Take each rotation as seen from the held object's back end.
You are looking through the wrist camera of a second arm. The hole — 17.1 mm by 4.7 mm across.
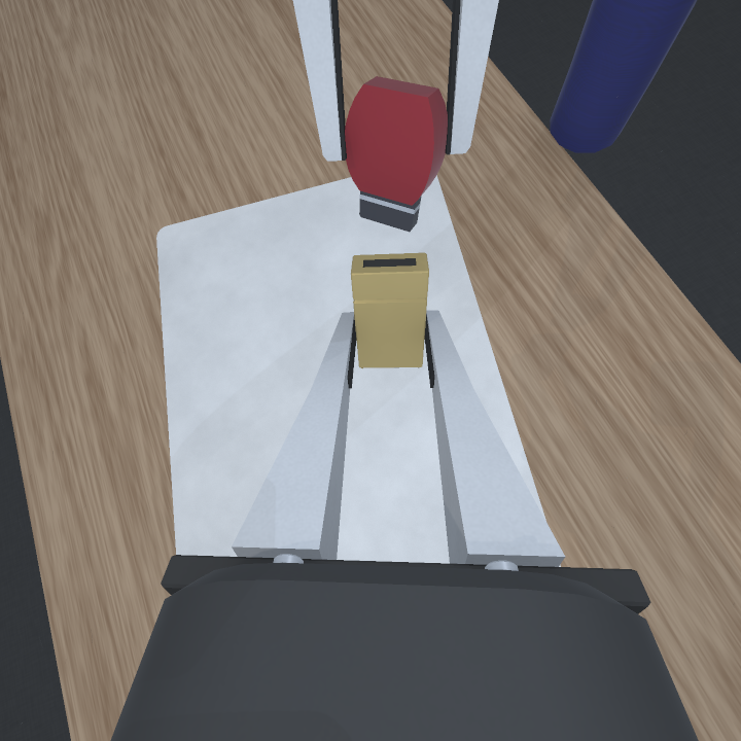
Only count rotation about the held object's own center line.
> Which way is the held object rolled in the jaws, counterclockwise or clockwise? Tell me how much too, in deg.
Clockwise, 24.7°

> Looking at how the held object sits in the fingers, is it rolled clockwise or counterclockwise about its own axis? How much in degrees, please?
Clockwise, 24.7°
